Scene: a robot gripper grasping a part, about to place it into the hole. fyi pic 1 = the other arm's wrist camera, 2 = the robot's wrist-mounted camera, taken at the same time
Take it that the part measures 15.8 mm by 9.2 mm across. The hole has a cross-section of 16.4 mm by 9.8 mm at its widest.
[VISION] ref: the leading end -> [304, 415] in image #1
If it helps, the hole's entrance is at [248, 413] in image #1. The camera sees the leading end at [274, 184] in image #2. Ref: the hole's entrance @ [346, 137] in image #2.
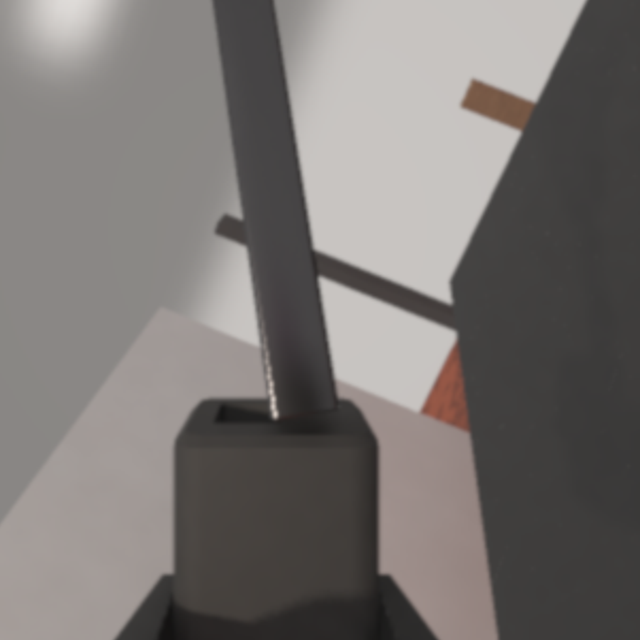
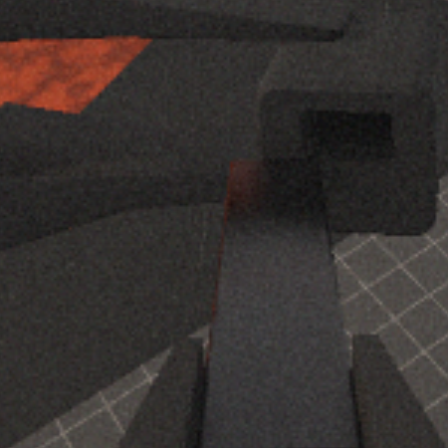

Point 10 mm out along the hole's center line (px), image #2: [339, 161]
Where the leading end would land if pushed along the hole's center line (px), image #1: [304, 430]

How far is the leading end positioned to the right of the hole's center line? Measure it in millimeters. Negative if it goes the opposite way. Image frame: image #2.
-9.2
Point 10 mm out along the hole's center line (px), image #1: [248, 348]
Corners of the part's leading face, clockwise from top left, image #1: [270, 420], [273, 419], [334, 410], [340, 409]

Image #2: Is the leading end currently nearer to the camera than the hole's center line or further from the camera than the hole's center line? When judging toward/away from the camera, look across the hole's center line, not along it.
Further

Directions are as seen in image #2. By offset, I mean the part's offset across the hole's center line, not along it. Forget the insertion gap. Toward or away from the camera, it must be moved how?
Toward the camera
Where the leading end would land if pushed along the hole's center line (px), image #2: [277, 179]

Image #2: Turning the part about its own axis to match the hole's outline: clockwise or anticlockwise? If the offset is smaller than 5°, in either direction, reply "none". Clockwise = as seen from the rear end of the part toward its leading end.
none

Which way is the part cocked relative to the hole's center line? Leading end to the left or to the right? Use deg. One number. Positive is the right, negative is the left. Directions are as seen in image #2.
-7

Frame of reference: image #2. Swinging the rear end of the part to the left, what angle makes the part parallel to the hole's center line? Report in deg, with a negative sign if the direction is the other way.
7
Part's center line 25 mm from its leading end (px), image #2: [275, 233]

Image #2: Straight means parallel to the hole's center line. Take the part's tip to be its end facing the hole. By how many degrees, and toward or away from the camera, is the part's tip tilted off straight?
12 degrees, away from the camera.

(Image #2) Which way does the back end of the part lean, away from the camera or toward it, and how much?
Toward the camera, 12 degrees.

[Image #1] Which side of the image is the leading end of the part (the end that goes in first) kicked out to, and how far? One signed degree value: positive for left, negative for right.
-8°
